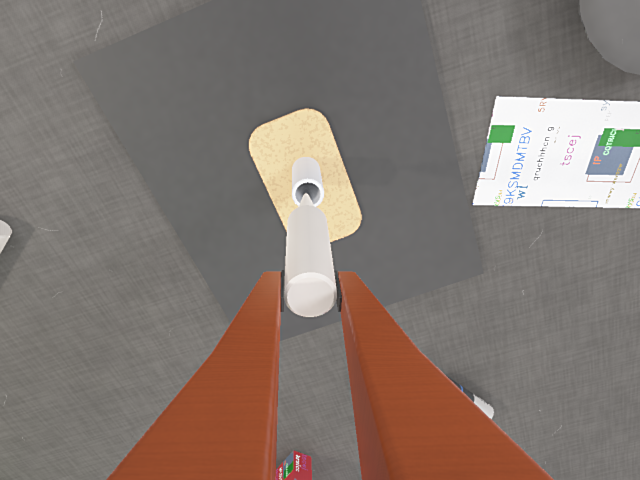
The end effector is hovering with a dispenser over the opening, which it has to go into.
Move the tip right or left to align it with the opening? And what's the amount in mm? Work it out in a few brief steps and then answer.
Tip at (306, 195), opening at (307, 194)
Gap along the axis ≈ 9.2 mm
Pushed straight in, it lands at (305, 188)
Its miss has a component of 2.0 px left
Scale that way ≈ 2.15 px/mm
Offset = 2.0 / 2.15 = 0.9 mm
Answer: right, 0.9 mm
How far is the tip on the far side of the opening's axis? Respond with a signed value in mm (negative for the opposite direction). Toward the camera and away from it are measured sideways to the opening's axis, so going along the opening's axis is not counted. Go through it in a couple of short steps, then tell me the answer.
Tip at (306, 195), opening at (307, 194)
Gap along the axis ≈ 9.2 mm
Pushed straight in, it lands at (305, 188)
Its miss has a component of 6.1 px towards the camera
Scale that way ≈ 2.01 px/mm
Offset = 6.1 / 2.01 = 3.0 mm
Answer: -3.0
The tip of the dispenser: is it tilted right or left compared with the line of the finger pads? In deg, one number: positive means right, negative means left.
1
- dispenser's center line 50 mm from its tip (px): (308, 248)
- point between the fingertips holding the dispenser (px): (309, 277)
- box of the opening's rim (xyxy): [295, 182, 320, 206]
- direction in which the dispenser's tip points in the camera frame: [-0.04, -0.45, 0.89]
